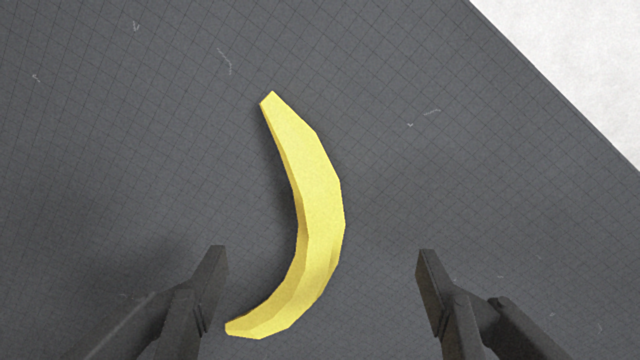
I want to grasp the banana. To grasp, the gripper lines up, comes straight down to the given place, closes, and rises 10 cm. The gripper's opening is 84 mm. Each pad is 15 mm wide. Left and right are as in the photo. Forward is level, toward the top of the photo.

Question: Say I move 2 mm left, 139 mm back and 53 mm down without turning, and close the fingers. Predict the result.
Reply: The fingers miss it, and close on air.

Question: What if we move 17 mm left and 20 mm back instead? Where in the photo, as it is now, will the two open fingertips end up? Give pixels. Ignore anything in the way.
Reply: (196, 290) and (374, 294)

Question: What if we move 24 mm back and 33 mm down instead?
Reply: (248, 251) and (396, 254)

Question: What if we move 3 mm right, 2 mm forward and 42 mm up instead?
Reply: (203, 341) and (458, 346)

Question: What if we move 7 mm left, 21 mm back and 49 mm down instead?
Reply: (242, 228) and (381, 231)
